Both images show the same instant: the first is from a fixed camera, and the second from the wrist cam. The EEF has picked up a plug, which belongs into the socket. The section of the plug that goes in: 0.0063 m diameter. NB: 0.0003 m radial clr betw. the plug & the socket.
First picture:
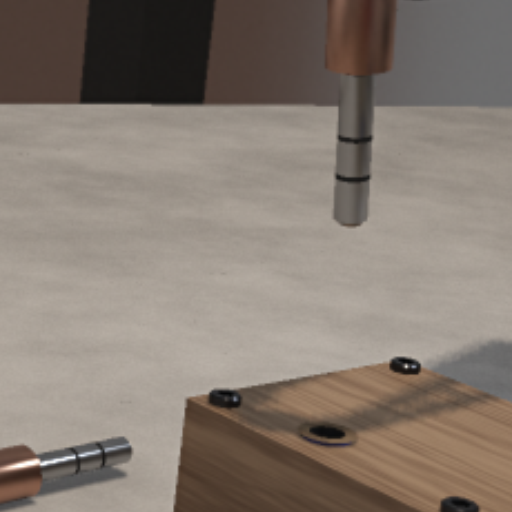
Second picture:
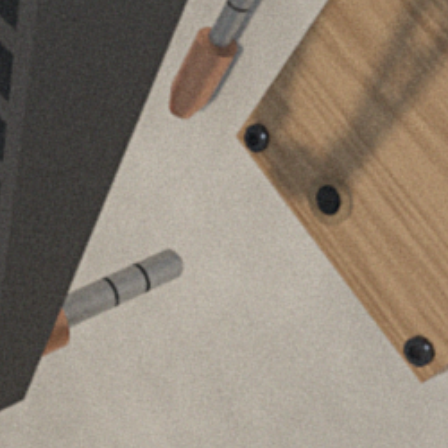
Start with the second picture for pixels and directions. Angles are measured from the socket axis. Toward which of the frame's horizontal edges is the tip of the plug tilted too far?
Toward the top edge
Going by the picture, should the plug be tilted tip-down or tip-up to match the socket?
tip-down
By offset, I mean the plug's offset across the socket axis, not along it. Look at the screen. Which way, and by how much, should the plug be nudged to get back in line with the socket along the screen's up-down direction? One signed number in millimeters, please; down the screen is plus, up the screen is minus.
-1.7 mm
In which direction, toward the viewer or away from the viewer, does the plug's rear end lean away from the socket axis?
Away
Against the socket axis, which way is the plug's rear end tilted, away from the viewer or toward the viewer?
Away
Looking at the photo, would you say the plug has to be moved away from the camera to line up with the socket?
No
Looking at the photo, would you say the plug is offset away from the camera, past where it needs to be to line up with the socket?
Yes
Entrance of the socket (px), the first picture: (327, 432)
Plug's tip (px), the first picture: (349, 222)
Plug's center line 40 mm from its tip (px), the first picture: (361, 11)
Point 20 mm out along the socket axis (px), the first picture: (341, 335)
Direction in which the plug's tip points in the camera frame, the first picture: [0.04, 0.92, 0.39]
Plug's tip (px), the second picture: (176, 261)
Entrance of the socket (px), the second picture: (328, 200)
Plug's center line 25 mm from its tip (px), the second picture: (74, 308)
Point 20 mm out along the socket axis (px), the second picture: (262, 222)
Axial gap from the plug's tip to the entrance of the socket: 42.8 mm
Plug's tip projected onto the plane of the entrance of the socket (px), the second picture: (323, 210)
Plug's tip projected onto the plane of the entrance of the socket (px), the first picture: (319, 435)
